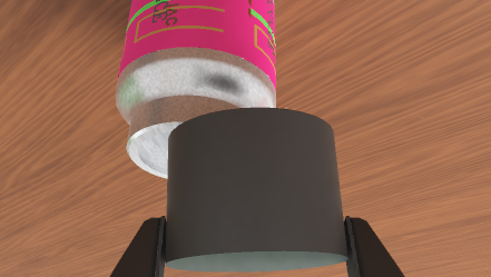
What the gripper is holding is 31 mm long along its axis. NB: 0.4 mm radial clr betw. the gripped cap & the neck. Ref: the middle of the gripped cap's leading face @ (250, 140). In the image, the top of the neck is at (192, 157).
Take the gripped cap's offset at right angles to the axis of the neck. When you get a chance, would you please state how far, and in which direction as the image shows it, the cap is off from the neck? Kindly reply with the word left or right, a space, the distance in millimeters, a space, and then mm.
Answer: right 16 mm
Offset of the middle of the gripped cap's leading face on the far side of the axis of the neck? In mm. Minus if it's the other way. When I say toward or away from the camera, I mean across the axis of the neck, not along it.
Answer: -20
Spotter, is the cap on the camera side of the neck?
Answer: Yes
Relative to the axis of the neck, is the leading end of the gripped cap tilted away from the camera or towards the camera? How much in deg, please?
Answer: Towards, 9 deg
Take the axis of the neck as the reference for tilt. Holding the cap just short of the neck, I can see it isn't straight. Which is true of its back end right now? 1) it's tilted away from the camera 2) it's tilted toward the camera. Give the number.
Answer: 1
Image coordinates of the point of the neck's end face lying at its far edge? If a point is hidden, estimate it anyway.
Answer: (193, 182)
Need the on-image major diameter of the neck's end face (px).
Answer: 126 px
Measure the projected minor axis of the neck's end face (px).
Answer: 56 px
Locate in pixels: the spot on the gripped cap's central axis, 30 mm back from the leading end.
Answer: (255, 259)
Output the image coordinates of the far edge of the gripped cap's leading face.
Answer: (244, 164)
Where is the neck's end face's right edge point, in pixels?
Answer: (254, 160)
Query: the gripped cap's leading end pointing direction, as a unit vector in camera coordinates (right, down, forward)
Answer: [-0.03, -0.92, 0.38]
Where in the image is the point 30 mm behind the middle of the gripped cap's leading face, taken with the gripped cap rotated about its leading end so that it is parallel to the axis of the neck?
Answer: (249, 255)
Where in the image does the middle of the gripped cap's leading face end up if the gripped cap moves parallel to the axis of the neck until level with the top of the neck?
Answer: (250, 125)
